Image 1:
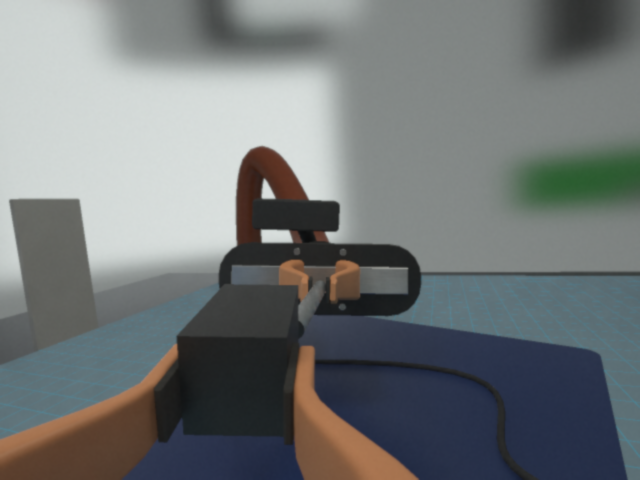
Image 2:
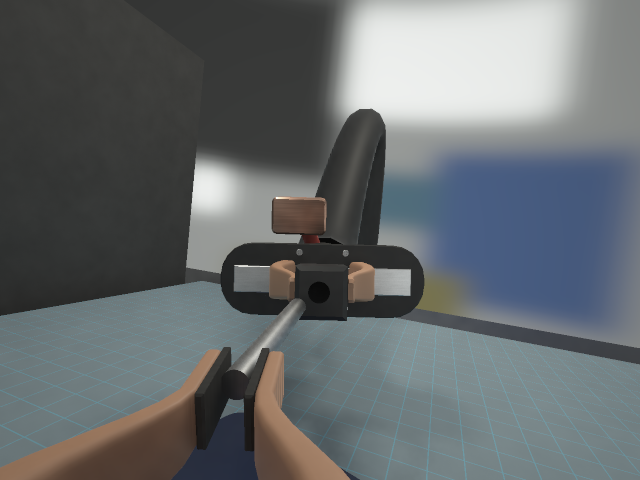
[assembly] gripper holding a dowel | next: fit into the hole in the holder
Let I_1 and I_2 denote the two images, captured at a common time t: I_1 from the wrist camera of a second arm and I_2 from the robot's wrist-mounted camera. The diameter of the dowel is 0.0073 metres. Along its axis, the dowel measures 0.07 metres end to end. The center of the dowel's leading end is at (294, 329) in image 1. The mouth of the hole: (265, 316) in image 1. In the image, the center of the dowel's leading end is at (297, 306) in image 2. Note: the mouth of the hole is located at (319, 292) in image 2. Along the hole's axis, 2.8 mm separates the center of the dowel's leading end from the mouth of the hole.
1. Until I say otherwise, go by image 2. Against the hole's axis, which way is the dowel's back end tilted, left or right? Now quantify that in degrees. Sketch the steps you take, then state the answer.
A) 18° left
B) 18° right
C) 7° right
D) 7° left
Tip at (297, 306)
50 mm back along its center line: (262, 350)
If it were straight, that would be at (284, 333)
The difference has a component of 22.1 px left
At about 3.46 px/mm, that's 22.1 / 3.46 = 6.4 mm
Its back end leans asin(6.4 / 50) = 7° that way, so its tip points right
Answer: D
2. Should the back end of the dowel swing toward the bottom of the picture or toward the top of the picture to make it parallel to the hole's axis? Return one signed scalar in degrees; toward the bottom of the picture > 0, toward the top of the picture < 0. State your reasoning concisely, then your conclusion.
Tip at (297, 306)
50 mm back along its center line: (262, 350)
If it were straight, that would be at (284, 333)
The difference has a component of 18.0 px toward the bottom of the picture
At about 3.5 px/mm, that's 18.0 / 3.5 = 5.1 mm
Its back end leans asin(5.1 / 50) = 6° that way, so its tip points toward the top of the picture
Answer: -6
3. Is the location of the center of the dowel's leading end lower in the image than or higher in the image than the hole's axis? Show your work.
Tip at (297, 306), hole at (319, 292)
Gap along the axis ≈ 2.8 mm
Pushed straight in, it lands at (298, 305)
Its miss has a component of 13.0 px toward the bottom of the picture
Scale that way ≈ 2.26 px/mm
Offset = 13.0 / 2.26 = 5.8 mm
Answer: Lower
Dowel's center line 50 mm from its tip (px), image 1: (315, 295)
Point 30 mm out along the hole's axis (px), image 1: (277, 287)
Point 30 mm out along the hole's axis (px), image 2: (317, 302)
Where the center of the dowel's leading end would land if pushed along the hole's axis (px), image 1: (293, 333)
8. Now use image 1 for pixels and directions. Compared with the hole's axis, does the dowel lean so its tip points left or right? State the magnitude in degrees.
Left, 9°
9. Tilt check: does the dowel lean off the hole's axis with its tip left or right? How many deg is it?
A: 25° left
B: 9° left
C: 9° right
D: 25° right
B
